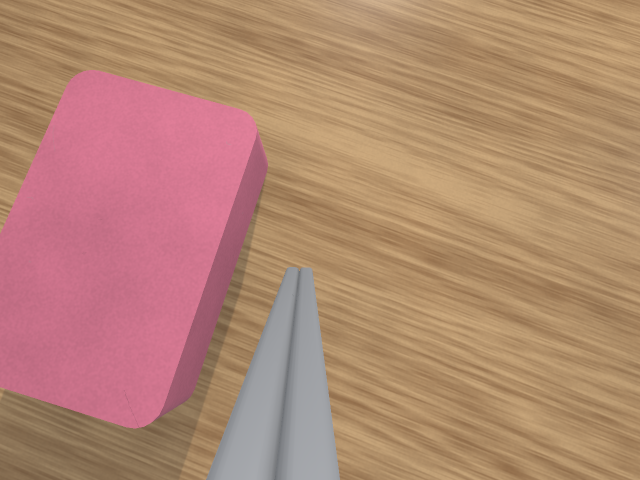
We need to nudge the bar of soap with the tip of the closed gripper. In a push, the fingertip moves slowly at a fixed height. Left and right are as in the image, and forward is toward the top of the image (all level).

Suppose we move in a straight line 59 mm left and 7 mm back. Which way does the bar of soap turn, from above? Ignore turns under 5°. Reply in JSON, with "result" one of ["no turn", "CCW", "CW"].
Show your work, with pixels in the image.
The push goes from (299, 284) to (65, 311).
In the image, it goes mostly left.
The center of mass is at (133, 242). Projected to the push's height, it's at (127, 240).
The push's line passes below the center of mass.
Pushing left, below the center of mass, turns it clockwise.
Answer: {"result": "CW"}
